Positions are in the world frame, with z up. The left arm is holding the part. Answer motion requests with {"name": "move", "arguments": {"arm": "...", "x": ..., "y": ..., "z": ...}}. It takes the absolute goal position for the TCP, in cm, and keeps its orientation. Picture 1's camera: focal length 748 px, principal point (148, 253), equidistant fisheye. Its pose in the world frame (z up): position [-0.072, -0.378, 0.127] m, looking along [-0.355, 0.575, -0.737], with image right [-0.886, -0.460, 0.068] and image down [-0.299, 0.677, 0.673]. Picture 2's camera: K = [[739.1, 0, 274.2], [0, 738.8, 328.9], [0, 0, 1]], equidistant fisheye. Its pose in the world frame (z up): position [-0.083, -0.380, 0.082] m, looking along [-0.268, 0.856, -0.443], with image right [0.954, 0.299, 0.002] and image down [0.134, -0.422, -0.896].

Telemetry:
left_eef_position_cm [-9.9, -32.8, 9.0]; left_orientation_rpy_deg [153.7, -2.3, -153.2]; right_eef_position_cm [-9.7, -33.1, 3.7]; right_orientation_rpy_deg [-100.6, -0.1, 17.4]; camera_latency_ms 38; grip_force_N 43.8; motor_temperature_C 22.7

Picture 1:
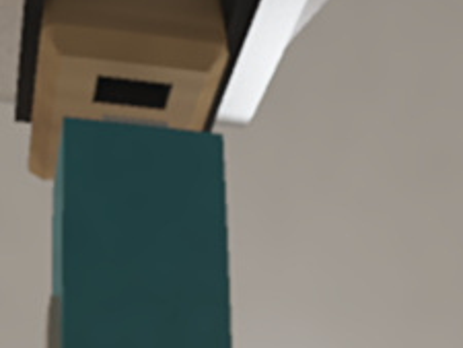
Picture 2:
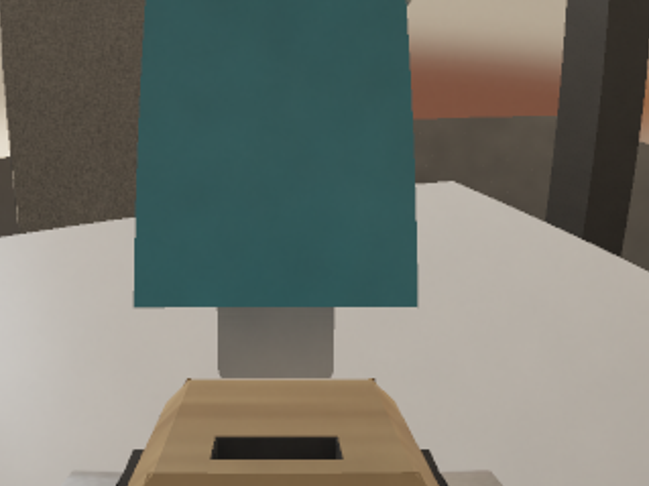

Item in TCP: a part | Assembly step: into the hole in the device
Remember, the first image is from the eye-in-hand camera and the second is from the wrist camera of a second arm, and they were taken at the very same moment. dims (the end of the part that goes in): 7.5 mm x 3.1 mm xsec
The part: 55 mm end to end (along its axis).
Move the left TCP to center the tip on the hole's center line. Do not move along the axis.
{"name": "move", "arguments": {"arm": "left", "x": -9.9, "y": -32.8, "z": 9.0}}
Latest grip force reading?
43.8 N
